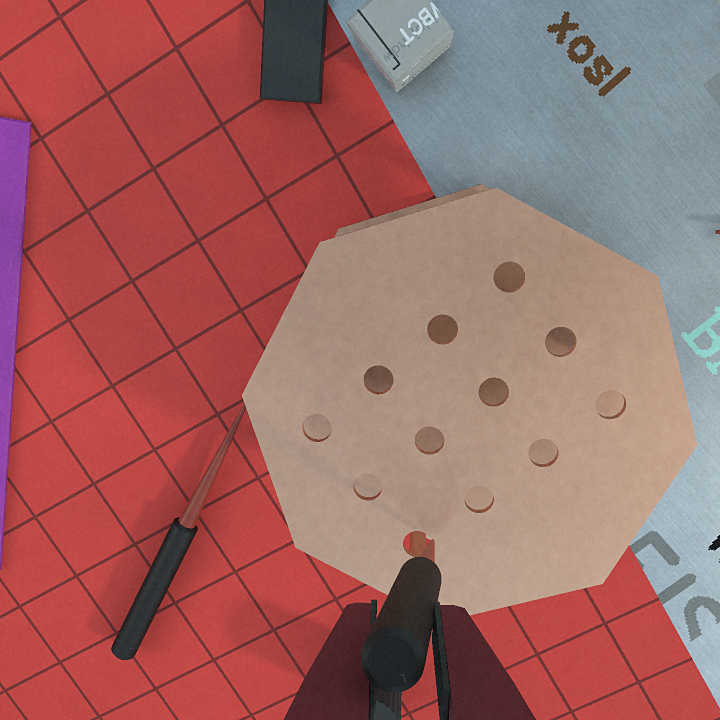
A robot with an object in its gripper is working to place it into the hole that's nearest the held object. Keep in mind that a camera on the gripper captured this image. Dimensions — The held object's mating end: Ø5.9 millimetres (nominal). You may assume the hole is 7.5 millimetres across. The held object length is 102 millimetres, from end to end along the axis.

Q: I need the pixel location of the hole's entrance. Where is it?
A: (417, 544)

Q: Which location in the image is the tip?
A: (432, 541)

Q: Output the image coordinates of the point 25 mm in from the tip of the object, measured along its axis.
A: (426, 558)

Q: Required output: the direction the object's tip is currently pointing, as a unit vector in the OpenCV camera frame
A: [0.14, 0.07, 0.99]

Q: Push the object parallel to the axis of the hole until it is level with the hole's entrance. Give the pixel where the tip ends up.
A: (432, 536)

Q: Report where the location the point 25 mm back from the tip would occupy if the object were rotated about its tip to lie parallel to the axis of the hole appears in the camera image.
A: (434, 591)

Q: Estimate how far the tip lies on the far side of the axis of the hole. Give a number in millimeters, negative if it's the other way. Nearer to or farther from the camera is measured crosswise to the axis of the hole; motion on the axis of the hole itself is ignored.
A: -2.2

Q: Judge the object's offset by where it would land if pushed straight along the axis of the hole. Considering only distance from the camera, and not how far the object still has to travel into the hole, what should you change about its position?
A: Move it farther from the camera

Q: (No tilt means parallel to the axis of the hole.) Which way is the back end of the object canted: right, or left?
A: It's canted left.

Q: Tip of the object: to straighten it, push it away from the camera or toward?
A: Toward

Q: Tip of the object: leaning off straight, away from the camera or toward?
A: Away

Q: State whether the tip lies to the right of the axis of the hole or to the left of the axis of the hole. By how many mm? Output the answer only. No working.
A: 4.0 mm right

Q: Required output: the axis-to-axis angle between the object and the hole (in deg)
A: 18
